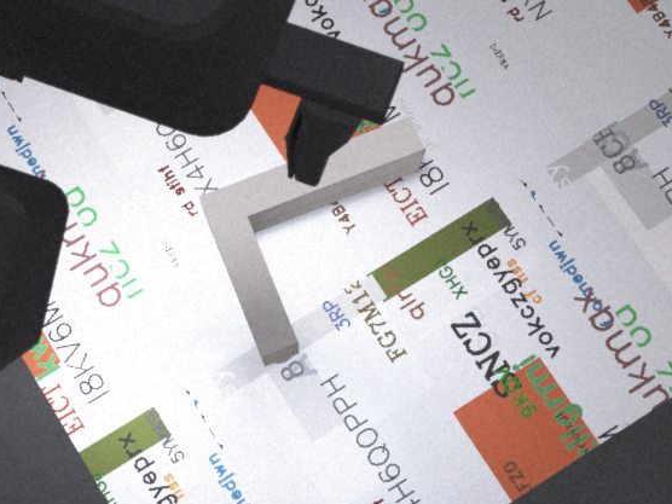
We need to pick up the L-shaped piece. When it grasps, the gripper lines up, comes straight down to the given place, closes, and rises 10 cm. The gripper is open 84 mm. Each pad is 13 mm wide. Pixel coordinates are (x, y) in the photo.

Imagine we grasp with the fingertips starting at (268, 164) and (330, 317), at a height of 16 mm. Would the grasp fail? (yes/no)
no
